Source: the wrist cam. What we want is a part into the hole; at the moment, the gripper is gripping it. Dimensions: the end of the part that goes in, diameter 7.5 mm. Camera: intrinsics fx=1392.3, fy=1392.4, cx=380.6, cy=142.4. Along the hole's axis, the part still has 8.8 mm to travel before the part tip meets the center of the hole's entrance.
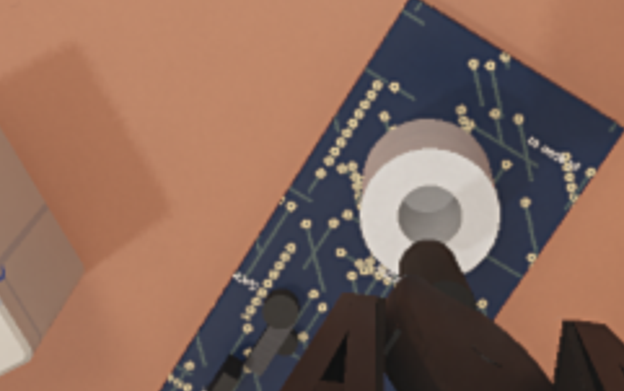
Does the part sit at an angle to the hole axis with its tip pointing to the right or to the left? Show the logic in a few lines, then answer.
Tip at [427, 267]
30 mm back along its center line: [459, 348]
If it were straight, that would be at [434, 365]
The difference has a component of 26.0 px to the right
At about 9.64 px/mm, that's 26.0 / 9.64 = 2.7 mm
Its rear end leans asin(2.7 / 30) = 5° that way, so its tip points to the left
Final answer: Left
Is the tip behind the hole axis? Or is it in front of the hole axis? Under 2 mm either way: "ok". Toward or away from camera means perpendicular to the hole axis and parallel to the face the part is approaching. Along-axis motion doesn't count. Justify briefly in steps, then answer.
Tip at [427, 267], hole at [429, 216]
Gap along the axis ≈ 8.8 mm
Pushed straight in, it lands at [426, 244]
Its miss has a component of 27.6 px away from the viewer
Scale that way ≈ 7.29 px/mm
Offset = 27.6 / 7.29 = 3.8 mm
Final answer: Behind
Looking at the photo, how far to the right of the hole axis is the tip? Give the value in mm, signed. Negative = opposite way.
-0.8
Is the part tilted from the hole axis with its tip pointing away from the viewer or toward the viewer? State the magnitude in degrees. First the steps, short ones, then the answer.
If it were straight, the part would be seen about 20° from end-on
It's seen about 18° from end-on
Its rear end leans 20 - 18 = 2° toward the viewer, so its tip points away from the viewer
Final answer: 2° away
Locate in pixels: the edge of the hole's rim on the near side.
[427, 185]
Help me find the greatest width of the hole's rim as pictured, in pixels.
65
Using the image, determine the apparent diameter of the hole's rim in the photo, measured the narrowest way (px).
62
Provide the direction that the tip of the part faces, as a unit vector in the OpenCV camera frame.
[-0.08, -0.19, 0.98]
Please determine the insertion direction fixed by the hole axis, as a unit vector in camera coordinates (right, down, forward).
[0.01, -0.25, 0.97]
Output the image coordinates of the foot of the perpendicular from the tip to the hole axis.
[431, 238]
